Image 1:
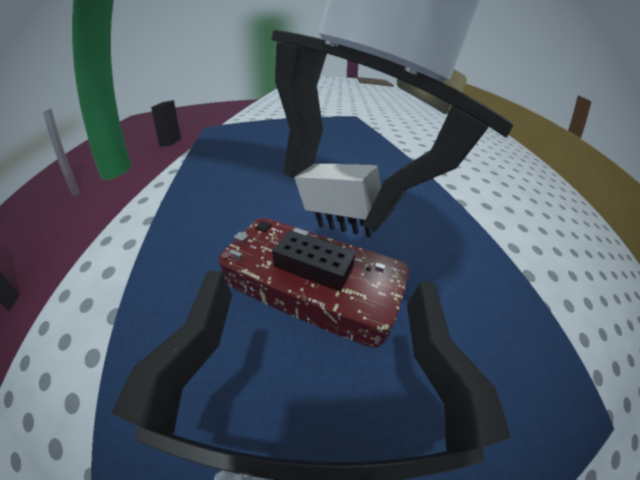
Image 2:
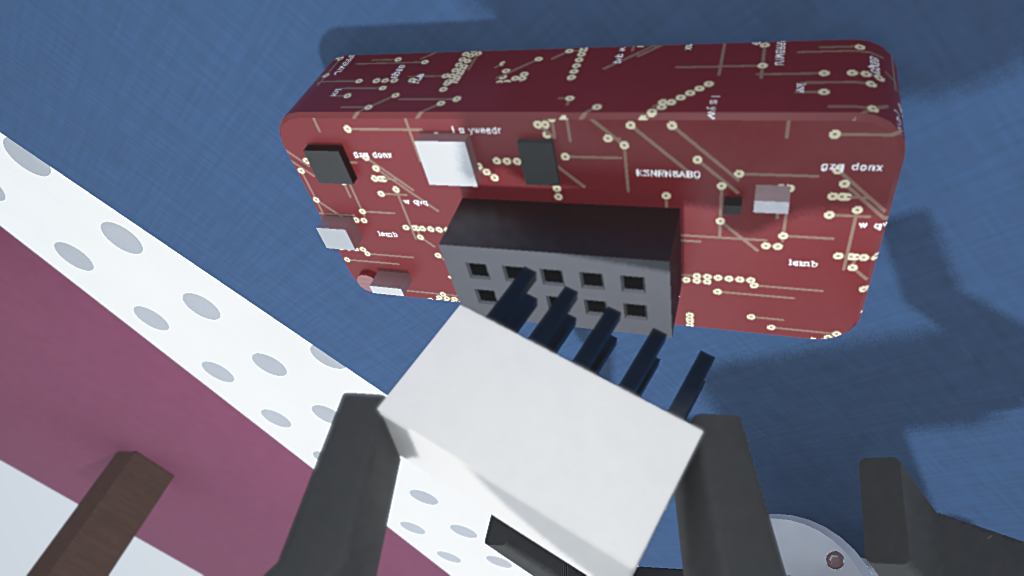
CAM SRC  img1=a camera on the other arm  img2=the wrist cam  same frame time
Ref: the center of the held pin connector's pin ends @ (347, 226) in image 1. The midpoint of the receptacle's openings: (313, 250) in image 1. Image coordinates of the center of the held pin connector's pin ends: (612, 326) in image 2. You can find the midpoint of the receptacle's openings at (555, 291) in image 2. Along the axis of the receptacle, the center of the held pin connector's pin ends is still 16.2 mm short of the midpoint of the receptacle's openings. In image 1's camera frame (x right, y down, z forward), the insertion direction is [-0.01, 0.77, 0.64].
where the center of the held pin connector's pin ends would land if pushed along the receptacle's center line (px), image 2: (629, 257)
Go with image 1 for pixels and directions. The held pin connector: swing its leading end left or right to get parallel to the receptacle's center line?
left
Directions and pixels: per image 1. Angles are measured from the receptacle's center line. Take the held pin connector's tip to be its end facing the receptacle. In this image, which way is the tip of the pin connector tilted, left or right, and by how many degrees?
Right, 16 degrees
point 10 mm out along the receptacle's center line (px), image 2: (542, 329)
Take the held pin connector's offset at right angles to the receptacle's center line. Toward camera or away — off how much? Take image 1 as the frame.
5.0 mm away from the camera.
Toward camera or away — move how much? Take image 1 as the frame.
5.0 mm toward the camera.
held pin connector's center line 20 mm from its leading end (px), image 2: (551, 421)
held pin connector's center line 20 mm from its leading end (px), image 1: (340, 196)
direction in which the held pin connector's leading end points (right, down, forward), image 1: [0.27, 0.79, 0.54]
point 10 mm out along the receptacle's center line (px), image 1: (314, 238)
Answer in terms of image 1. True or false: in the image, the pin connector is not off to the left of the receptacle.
True
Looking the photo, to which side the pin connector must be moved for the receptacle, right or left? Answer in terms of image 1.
Left
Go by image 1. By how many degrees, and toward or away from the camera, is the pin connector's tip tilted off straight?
4 degrees, toward the camera.
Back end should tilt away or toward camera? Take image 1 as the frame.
toward
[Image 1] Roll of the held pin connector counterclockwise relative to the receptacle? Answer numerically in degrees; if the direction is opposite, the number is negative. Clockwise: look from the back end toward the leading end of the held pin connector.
-11
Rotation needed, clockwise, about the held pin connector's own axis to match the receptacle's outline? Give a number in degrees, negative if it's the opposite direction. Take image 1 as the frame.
-11
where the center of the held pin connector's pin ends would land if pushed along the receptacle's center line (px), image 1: (345, 247)
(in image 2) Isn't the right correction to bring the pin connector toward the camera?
No
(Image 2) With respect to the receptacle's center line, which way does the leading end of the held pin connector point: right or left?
right
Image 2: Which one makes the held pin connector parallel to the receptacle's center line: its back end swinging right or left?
right
